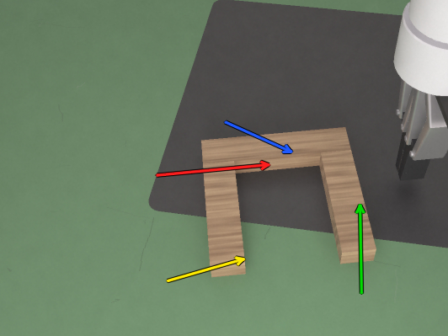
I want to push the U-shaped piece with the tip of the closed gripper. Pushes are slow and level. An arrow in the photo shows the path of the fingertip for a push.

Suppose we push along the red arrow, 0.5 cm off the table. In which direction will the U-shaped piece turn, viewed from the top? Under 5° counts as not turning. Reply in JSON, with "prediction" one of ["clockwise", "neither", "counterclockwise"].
{"prediction": "clockwise"}
